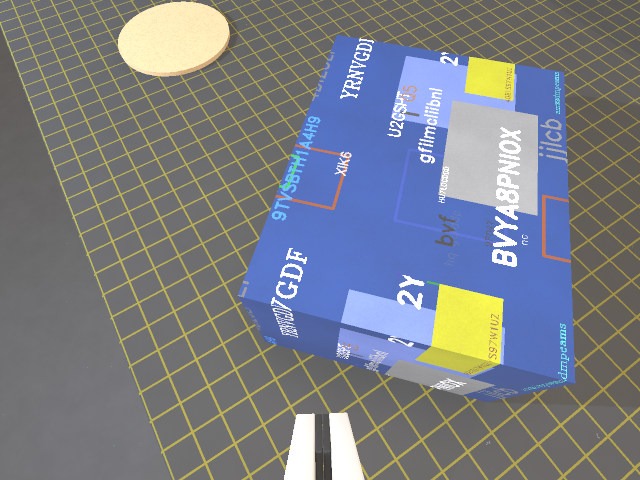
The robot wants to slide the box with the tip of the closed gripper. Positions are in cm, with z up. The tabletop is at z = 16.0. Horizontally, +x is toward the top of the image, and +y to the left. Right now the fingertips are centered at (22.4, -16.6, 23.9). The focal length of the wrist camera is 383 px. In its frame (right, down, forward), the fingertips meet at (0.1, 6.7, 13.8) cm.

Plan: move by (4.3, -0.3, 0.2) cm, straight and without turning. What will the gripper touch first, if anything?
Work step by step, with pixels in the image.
Path of the gripper's tip: (322, 426) to (329, 308)
Height above the table: 7.9 cm to 8.1 cm
After 3.2 cm, a finger hits the box at (349, 325).
Answer: The box

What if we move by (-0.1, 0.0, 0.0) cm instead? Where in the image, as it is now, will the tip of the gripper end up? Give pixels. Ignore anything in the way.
(322, 430)

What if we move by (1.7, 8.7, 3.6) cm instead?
(30, 358)
